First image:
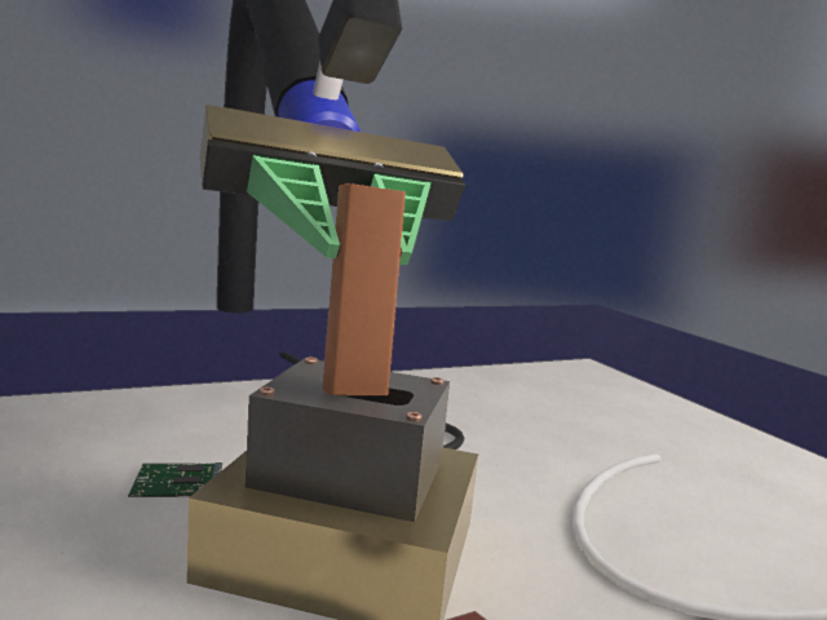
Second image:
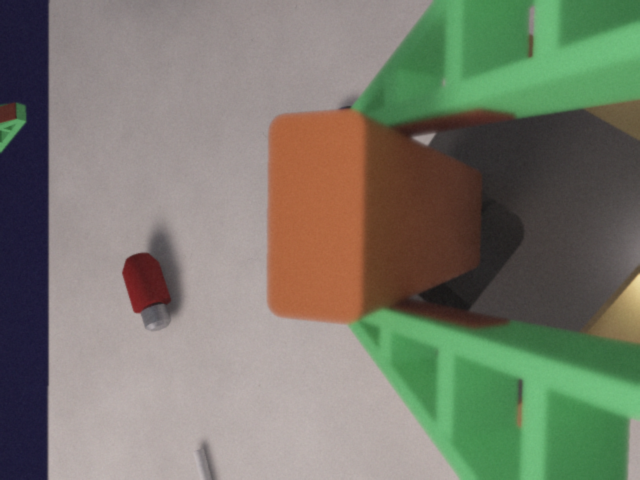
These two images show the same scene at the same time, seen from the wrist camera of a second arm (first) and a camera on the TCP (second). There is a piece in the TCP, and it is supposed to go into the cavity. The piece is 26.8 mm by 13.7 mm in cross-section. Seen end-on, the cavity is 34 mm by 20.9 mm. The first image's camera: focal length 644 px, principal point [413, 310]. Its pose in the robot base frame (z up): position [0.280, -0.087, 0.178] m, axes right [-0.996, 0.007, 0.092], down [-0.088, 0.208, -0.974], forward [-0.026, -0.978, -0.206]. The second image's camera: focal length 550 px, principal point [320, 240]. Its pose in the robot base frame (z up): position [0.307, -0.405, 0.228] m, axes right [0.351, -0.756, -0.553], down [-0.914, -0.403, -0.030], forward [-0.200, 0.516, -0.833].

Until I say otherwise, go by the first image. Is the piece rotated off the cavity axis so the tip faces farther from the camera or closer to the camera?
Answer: Closer
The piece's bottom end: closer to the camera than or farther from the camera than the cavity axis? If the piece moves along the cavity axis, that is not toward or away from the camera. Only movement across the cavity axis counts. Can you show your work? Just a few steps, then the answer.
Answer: The first image: tip at [355, 392], cavity at [374, 393]
The second image: tip at [455, 219], cavity at [462, 255]
Let g be the gap along the axis, d the offset away from the first image's camera, and s the offset to the right in the first image
s ≈ -8.5 mm
In the first image it looks -0.1 mm out along the axis: 0.94 g + 0.33 d + 0.01 s = -0.1
In the second image it looks 2.1 mm out along the axis: 0.33 g - 0.88 d + 0.34 s = 2.1
Solving: g = 1.7 mm, d = -5.0 mm
So: Closer
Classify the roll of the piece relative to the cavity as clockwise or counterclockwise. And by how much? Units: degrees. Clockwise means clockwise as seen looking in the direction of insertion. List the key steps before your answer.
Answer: Across its tip, its midline runs from [325, 391] to [383, 392]
Matched to the cavity, that would run from [325, 388] to [384, 395]
So it's rolled about 35° counterclockwise
So: 35 degrees counterclockwise
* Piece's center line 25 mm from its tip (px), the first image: [359, 334]
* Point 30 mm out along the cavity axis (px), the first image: [379, 327]
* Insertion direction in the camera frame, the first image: [-0.09, 0.97, 0.21]
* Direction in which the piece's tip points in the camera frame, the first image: [-0.09, 0.99, 0.05]
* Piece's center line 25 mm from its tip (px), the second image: [432, 218]
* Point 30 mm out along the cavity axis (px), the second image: [418, 254]
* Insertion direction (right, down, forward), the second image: [0.55, 0.03, 0.83]
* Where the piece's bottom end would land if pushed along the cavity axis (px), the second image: [457, 219]
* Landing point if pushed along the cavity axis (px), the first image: [354, 395]
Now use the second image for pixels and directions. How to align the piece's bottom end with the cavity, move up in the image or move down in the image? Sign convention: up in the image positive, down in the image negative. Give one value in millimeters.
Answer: -9.5
